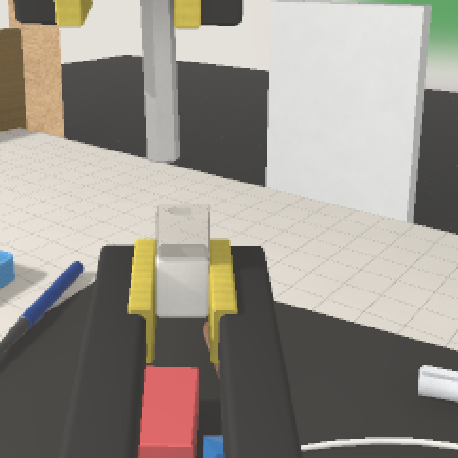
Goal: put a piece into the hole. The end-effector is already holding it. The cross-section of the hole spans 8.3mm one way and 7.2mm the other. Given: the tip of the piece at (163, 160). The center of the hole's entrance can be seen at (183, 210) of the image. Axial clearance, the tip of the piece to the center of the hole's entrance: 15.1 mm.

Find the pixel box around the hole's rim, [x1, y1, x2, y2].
[167, 207, 198, 215]

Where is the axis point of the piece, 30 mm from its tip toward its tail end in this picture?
(158, 26)

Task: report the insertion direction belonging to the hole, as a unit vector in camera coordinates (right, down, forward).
[-0.01, 0.99, 0.14]

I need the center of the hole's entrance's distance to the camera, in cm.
16.1 cm

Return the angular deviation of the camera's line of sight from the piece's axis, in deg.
80°

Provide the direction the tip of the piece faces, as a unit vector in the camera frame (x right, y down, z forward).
[0.03, 0.99, 0.13]

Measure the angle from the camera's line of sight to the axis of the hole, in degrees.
74°

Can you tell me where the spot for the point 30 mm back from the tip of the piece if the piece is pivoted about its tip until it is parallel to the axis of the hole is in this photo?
(164, 26)

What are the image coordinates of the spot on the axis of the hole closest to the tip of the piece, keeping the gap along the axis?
(183, 151)

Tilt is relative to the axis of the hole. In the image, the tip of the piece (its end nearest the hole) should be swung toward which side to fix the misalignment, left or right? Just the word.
left

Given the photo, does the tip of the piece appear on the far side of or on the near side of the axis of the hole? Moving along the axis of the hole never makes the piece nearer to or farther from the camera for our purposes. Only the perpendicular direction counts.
near side

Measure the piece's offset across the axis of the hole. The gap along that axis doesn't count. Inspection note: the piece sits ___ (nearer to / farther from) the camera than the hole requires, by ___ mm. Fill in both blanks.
Nearer to, 11.1 mm

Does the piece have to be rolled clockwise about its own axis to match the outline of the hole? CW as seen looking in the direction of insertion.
yes

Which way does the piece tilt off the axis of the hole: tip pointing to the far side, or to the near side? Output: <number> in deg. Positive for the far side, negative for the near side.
-1
